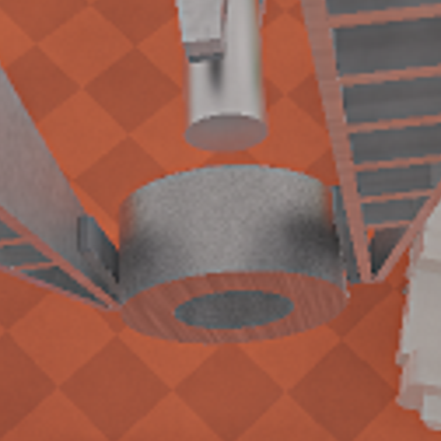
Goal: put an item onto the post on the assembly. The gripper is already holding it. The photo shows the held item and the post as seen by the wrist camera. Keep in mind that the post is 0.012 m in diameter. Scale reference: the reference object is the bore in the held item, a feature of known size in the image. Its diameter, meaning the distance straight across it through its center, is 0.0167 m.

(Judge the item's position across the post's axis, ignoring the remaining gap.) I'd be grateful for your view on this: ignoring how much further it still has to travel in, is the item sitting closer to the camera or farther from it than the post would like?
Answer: farther
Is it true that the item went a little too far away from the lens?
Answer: Yes
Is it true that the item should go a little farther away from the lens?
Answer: No
